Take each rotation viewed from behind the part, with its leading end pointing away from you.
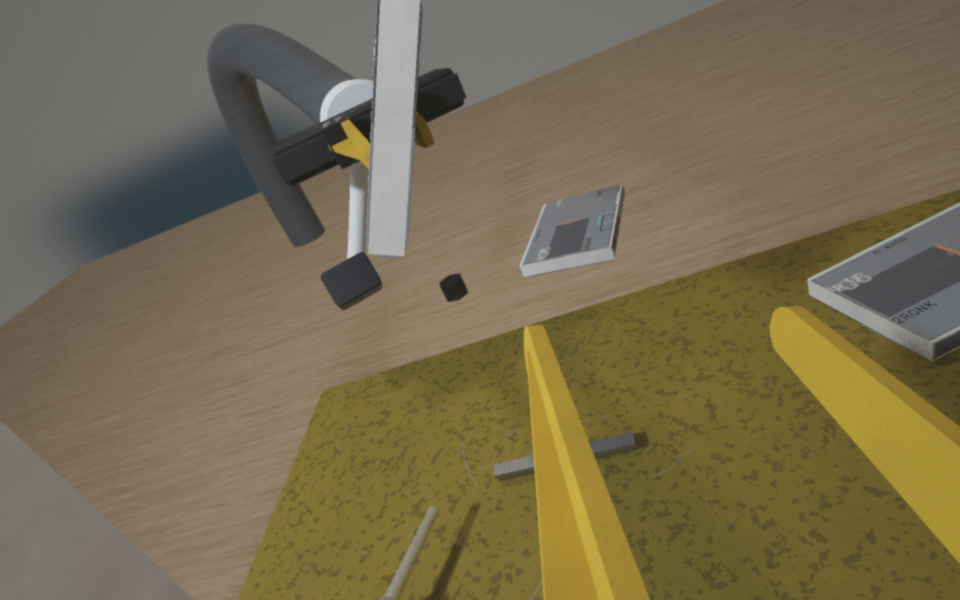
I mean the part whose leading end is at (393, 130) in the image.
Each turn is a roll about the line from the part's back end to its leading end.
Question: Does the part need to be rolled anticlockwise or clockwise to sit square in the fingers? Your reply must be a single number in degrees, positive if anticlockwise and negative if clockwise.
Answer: -30
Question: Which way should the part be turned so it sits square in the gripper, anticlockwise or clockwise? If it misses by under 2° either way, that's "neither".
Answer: clockwise
